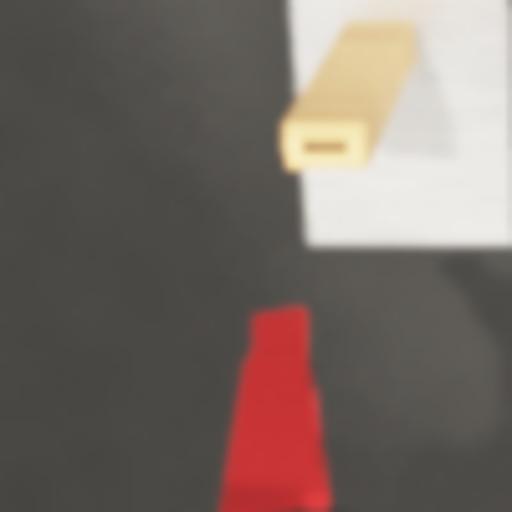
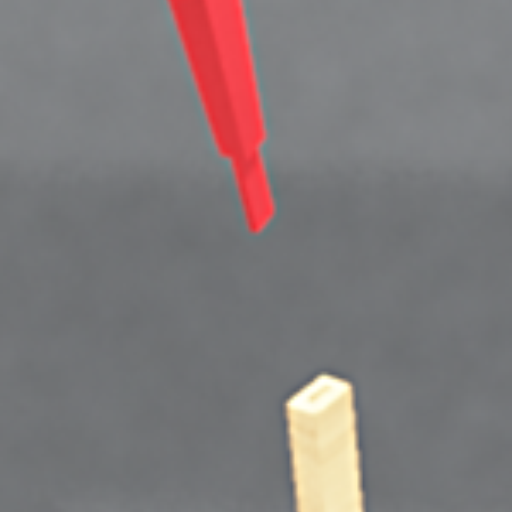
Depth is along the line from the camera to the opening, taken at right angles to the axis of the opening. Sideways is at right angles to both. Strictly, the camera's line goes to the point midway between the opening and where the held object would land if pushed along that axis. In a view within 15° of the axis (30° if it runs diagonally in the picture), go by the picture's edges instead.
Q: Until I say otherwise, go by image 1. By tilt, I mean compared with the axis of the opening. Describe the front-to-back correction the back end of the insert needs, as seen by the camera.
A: Leaning away from the camera

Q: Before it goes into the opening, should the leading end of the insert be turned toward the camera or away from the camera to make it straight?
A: toward

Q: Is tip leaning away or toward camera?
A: away

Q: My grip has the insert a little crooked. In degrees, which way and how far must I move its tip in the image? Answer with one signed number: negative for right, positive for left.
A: -10°

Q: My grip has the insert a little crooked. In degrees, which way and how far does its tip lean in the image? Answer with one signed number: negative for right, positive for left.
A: 10°

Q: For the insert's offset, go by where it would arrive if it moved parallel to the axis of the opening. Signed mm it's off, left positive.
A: -3.6 mm

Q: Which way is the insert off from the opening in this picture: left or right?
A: right

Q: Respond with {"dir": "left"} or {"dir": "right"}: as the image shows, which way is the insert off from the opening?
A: {"dir": "right"}

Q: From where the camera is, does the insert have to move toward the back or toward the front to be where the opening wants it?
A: front

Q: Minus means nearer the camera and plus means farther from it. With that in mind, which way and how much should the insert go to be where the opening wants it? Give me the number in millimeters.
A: -7.0 mm
